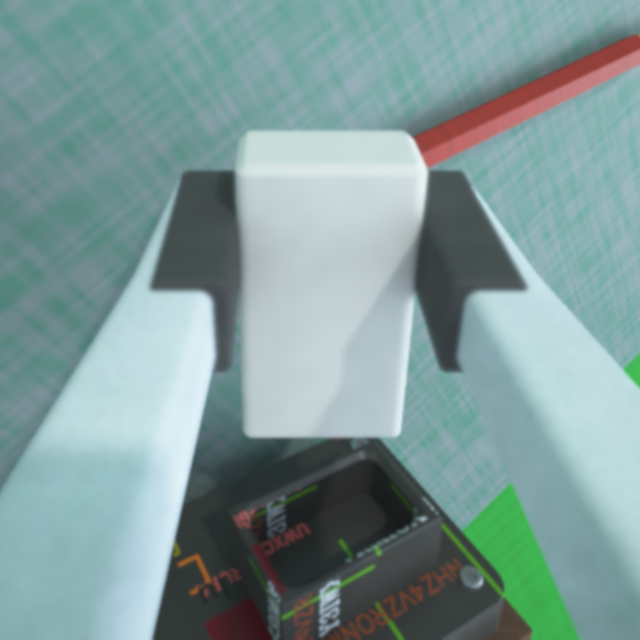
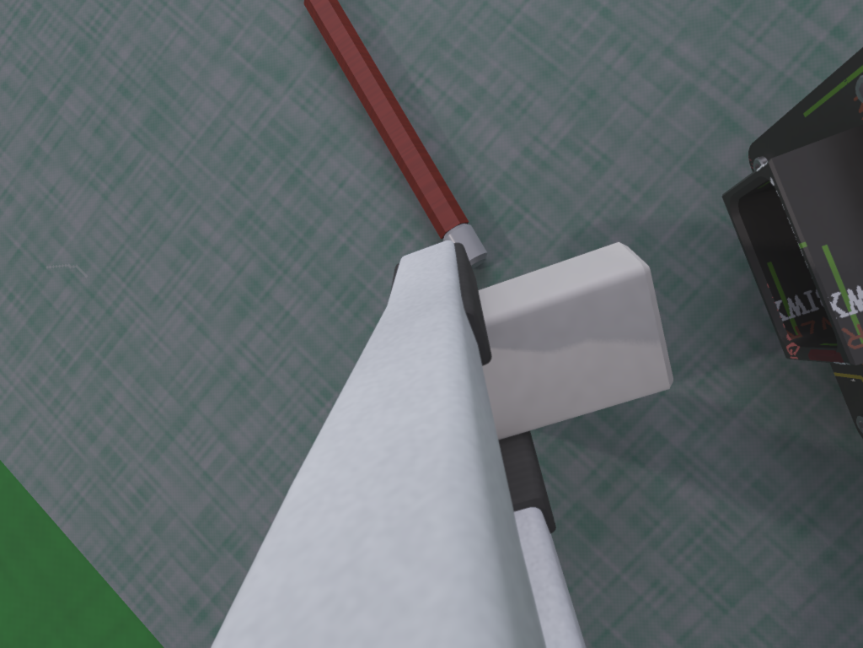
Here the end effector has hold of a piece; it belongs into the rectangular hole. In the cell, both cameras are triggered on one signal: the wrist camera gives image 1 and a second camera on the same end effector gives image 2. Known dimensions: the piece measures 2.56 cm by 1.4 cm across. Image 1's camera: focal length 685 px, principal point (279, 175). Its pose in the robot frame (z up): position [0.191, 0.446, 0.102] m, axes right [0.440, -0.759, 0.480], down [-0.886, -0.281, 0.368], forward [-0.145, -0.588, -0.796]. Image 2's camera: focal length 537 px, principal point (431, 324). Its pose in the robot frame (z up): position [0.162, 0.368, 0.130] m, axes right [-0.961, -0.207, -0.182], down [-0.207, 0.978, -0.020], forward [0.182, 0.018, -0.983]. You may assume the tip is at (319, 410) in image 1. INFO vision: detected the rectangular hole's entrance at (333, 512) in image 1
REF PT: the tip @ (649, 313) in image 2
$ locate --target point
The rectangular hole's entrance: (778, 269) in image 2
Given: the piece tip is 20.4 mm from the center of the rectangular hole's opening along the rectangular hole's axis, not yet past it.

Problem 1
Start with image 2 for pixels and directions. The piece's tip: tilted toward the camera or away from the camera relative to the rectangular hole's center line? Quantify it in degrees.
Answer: Away, 1°
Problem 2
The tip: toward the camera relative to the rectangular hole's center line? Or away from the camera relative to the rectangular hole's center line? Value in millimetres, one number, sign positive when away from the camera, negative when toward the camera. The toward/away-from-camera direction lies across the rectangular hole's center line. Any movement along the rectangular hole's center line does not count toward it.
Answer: 4.6
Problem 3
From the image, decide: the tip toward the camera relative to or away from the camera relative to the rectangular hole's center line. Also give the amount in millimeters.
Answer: Away, 4.6 mm
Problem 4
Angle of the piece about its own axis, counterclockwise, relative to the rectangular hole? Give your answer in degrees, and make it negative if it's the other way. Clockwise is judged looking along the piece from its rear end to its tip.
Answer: -29
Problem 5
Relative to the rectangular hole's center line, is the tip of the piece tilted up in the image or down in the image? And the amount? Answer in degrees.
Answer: Down, 1°
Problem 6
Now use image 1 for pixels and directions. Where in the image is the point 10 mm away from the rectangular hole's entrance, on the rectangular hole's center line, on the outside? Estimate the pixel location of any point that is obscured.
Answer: (334, 472)
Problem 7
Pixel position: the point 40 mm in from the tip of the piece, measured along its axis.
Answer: (326, 204)
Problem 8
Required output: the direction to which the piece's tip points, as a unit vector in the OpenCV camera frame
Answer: [0.00, 0.90, 0.43]
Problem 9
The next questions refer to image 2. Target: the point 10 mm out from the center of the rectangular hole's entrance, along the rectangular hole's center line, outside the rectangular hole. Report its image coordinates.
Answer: (716, 290)
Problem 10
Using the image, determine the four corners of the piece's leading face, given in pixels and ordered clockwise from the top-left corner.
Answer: (626, 245), (649, 266), (674, 382), (650, 351)
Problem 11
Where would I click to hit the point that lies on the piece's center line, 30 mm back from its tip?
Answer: (491, 364)
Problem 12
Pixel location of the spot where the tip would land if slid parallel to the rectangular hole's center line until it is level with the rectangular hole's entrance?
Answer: (766, 273)
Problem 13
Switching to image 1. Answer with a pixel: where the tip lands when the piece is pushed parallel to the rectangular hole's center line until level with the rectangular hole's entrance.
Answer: (319, 494)
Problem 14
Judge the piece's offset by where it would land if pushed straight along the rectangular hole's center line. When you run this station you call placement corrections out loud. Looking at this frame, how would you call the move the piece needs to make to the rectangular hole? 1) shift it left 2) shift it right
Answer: 2
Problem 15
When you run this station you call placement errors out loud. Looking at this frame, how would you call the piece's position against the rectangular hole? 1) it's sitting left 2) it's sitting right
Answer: 1
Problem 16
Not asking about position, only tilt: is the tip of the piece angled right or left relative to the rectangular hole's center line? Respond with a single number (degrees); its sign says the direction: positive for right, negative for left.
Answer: -1
